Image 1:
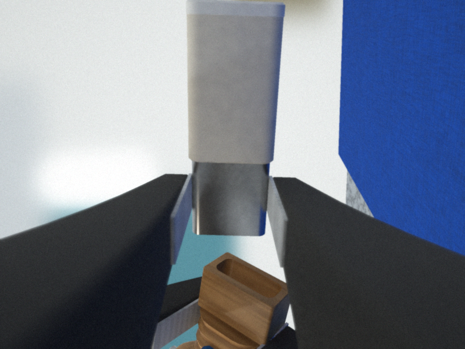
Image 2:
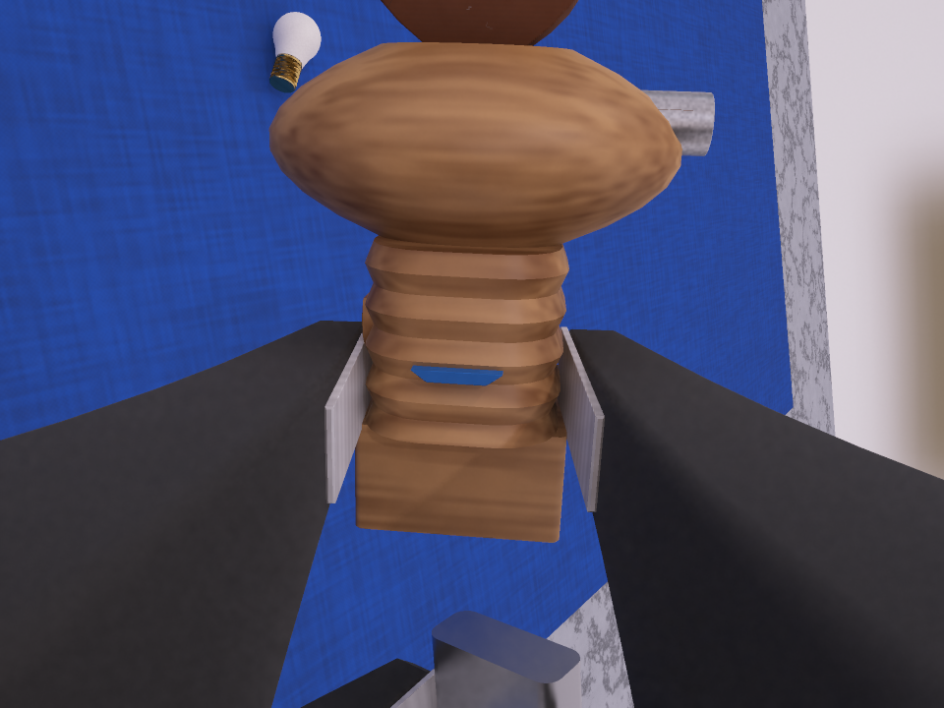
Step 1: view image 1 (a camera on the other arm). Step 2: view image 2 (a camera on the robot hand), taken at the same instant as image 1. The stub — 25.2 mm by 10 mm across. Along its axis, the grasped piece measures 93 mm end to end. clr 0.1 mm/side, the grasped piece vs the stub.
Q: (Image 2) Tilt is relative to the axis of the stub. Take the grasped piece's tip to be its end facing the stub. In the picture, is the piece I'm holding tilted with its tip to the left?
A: Yes
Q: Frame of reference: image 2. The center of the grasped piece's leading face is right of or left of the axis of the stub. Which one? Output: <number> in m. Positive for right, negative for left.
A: -0.0055
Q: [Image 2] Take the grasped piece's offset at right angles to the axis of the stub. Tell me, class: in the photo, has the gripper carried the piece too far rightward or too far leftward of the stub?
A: It has carried it too far leftward.
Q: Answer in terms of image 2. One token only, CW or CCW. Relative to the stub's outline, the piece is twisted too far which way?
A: CCW
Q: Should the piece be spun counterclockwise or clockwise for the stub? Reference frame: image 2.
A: Clockwise
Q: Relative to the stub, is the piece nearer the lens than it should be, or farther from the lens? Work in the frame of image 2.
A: Farther
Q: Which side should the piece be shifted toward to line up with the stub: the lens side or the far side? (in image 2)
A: the lens side
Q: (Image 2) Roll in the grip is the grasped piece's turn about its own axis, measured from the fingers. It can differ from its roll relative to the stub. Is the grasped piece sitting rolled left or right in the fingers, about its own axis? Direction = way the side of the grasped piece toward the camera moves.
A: Left
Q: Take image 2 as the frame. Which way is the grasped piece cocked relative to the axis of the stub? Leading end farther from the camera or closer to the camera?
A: Farther
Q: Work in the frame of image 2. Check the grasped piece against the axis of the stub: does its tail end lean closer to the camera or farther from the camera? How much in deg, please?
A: Closer, 5°
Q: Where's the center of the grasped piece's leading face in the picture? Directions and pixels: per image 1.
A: [248, 277]
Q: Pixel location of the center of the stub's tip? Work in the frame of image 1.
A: [228, 228]
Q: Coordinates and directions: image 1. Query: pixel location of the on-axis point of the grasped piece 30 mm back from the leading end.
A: [235, 339]
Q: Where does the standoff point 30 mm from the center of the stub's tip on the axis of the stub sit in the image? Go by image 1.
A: [226, 297]
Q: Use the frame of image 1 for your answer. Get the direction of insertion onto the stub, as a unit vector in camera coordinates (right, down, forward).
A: [0.03, -0.93, -0.37]
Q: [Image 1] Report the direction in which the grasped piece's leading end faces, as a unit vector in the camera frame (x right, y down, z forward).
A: [0.16, -0.92, -0.36]
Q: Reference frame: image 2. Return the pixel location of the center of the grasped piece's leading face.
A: [460, 511]
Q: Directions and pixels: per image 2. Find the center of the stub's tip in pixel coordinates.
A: [503, 643]
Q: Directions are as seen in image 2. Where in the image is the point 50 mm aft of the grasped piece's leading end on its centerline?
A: [471, 197]
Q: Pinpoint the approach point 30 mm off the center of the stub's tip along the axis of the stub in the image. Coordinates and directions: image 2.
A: [493, 466]
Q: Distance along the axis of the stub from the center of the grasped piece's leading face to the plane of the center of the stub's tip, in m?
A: 0.0208 m
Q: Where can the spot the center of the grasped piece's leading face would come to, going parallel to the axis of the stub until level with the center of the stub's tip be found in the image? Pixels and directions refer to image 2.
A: [468, 627]
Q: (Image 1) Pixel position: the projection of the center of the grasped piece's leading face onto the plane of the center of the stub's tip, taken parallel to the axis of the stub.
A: [250, 228]
